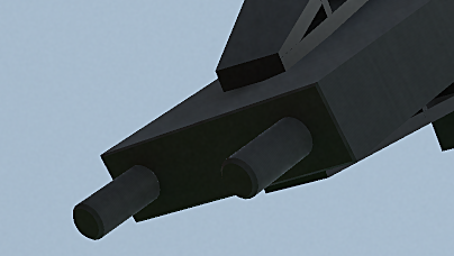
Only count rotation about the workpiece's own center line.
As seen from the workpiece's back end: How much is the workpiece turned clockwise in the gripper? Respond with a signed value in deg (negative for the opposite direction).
7

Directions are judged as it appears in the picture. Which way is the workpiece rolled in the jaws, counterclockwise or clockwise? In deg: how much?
counterclockwise, 7°

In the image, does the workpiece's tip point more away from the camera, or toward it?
toward

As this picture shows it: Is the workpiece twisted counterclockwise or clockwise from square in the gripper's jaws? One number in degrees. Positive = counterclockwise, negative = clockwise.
7
